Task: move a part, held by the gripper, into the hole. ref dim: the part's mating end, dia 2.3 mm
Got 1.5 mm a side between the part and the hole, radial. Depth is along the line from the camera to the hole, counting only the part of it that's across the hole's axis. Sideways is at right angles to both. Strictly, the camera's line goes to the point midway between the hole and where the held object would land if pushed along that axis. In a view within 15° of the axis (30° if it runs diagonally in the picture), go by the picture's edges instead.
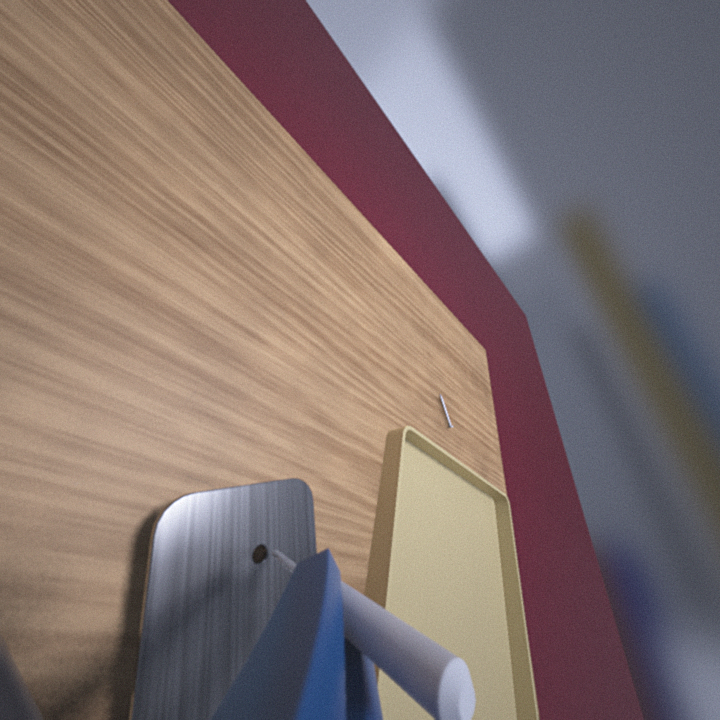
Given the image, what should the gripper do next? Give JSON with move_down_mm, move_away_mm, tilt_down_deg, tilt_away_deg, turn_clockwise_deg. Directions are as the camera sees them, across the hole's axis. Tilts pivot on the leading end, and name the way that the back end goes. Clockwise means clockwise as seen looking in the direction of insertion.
{"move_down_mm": 1.5, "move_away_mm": -3.0, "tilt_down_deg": -9, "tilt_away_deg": 5, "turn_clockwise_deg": 0}

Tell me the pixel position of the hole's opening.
[260, 554]

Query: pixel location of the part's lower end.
[272, 551]

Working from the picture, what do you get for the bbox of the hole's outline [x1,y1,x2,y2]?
[253, 545, 267, 563]

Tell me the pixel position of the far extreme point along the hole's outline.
[266, 555]

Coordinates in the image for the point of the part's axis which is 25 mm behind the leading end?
[303, 575]

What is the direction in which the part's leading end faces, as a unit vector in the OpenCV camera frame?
[-0.59, 0.26, 0.76]

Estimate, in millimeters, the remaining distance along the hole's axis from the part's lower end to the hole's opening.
2.0 mm

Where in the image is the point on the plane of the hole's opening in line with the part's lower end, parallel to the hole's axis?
[269, 550]

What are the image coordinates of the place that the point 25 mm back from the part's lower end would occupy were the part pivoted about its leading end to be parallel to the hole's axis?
[314, 559]

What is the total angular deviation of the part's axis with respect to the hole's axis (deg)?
10
